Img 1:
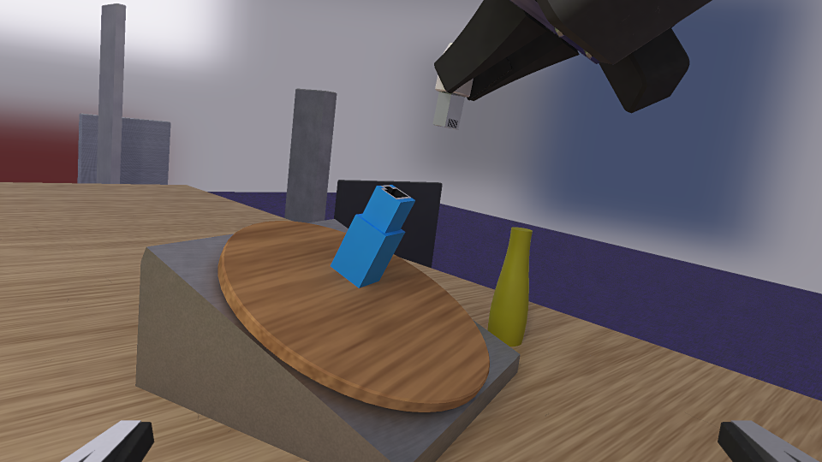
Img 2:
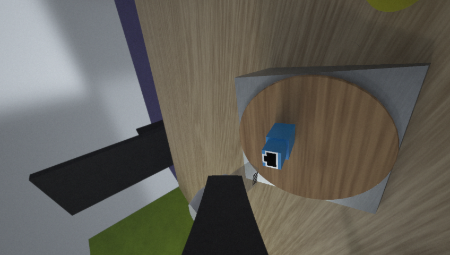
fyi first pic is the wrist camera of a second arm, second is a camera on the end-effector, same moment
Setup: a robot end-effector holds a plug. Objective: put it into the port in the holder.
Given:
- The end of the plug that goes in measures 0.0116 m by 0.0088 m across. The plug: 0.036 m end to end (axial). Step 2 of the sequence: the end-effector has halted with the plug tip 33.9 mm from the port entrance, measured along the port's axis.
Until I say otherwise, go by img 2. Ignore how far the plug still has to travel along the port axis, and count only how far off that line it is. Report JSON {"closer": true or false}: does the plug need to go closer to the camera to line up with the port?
{"closer": false}
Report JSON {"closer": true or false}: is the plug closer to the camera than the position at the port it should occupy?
{"closer": true}
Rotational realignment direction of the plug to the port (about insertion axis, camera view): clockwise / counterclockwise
counterclockwise
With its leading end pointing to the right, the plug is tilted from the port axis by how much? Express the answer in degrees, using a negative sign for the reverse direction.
18
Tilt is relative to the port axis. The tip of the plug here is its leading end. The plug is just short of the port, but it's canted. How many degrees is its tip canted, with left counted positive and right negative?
-18°
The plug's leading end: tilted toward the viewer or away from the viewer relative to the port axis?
Toward
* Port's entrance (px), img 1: (396, 193)
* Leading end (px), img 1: (445, 127)
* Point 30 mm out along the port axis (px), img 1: (427, 133)
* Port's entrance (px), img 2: (271, 159)
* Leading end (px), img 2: (252, 172)
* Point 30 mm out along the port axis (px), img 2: (257, 189)
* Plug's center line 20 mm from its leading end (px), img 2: (224, 194)
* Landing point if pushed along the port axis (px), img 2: (270, 141)
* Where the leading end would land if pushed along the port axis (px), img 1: (411, 191)
